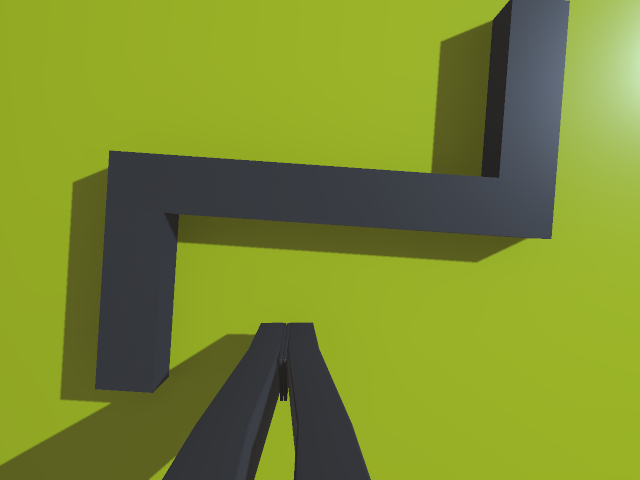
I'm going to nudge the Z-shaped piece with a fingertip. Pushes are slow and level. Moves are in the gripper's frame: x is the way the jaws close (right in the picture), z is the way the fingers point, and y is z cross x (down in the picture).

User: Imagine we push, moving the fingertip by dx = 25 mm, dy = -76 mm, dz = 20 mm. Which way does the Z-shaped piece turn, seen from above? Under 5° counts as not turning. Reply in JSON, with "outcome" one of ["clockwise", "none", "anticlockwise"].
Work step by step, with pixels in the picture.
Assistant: The push goes from (287, 340) to (354, 127).
In the picture, it goes mostly up.
The center of mass is at (331, 197).
The push's line passes through the center of mass.
Pushing up, through the center of mass, slides it with almost no turn.
Answer: {"outcome": "none"}
